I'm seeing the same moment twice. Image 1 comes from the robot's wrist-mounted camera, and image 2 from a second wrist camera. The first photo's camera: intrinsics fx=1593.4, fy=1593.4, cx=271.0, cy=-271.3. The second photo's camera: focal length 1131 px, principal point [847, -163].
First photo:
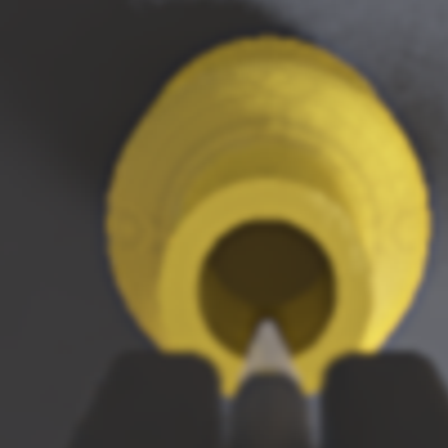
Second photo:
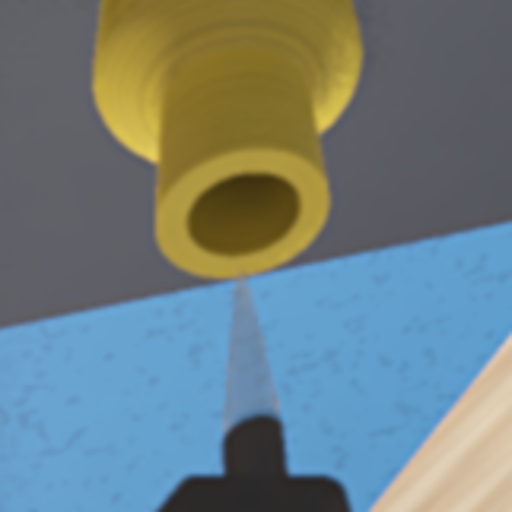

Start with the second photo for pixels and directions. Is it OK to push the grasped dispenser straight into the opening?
Yes. It's lined up and straight, so guide it straight in.
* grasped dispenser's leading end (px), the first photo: [267, 329]
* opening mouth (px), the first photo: [267, 290]
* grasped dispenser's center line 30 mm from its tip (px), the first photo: [269, 441]
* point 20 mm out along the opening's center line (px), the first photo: [266, 347]
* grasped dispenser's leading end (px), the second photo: [240, 274]
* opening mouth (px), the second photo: [245, 214]
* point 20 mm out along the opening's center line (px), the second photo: [253, 330]
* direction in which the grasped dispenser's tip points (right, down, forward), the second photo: [-0.48, -0.37, 0.80]
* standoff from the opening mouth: 10.3 mm
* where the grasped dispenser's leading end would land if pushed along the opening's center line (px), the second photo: [237, 217]
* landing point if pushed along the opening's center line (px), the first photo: [267, 300]
